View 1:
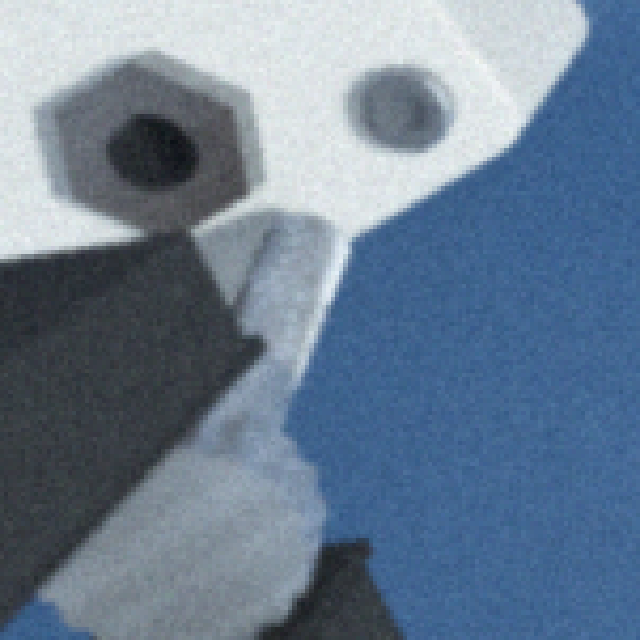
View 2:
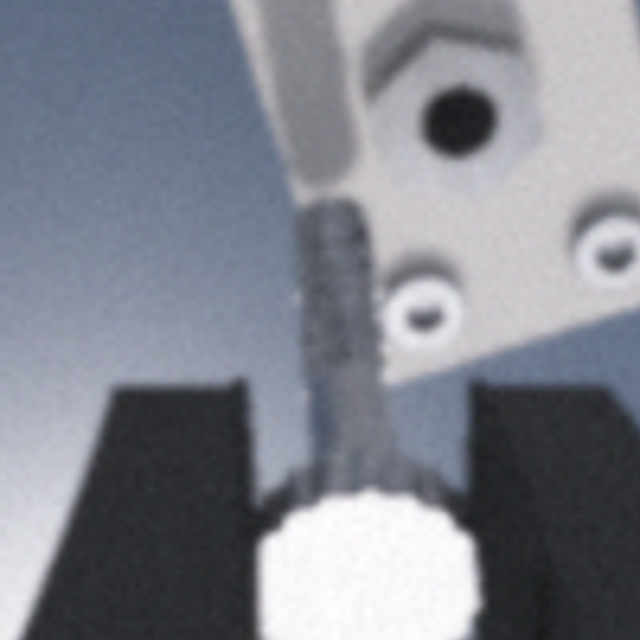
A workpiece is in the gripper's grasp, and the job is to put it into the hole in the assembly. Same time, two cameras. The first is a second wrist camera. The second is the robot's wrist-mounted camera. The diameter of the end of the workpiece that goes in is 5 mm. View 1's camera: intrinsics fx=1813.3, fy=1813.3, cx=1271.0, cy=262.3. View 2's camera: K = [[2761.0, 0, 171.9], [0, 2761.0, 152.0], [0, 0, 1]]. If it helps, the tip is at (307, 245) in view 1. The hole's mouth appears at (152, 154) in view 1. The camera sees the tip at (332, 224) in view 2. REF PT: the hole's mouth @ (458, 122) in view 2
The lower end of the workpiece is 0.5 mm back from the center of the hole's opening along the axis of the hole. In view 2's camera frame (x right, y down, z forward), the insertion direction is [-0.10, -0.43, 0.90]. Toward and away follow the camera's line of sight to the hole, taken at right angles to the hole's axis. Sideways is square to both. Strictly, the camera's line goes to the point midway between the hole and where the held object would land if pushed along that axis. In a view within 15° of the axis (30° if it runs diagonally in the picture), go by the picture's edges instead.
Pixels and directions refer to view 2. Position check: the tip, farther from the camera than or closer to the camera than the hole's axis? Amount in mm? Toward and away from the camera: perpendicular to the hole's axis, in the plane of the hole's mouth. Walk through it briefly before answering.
View 2: tip at (332, 224), hole at (458, 122)
View 1: tip at (307, 245), hole at (152, 154)
Let g be the gap along the axis, d the offset away from view 2's camera, and s the offset to the right in view 2
s ≈ -9.6 mm
In view 2 it looks 2.7 mm out along the axis: 0.47 g + 0.88 d + 0.05 s = 2.7
In view 1 it looks -2.3 mm out along the axis: 0.47 g - 0.88 d - 0.05 s = -2.3
Solving: g = 0.4 mm, d = 3.4 mm
Answer: Farther, 3.4 mm

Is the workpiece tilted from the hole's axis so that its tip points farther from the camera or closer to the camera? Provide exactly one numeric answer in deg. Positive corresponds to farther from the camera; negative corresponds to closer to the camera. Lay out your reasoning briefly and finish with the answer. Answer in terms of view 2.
Tip at (332, 224)
30 mm back along its center line: (360, 527)
If it were straight, that would be at (416, 483)
The difference has a component of 25.3 px farther from the camera
At about 15.58 px/mm, that's 25.3 / 15.58 = 1.6 mm
Its rear end leans asin(1.6 / 30) = 3° that way, so its tip points closer to the camera
Answer: -3

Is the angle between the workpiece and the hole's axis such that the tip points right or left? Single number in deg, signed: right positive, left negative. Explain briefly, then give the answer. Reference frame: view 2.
Tip at (332, 224)
30 mm back along its center line: (360, 527)
If it were straight, that would be at (416, 483)
The difference has a component of 68.9 px left
At about 18.69 px/mm, that's 68.9 / 18.69 = 3.7 mm
Its rear end leans asin(3.7 / 30) = 7° that way, so its tip points right
Answer: 7
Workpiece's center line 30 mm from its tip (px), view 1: (195, 498)
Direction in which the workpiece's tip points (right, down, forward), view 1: [-0.27, -0.43, 0.86]
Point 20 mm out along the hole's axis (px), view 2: (526, 274)
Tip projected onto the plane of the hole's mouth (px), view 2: (331, 221)
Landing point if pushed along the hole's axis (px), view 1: (309, 243)
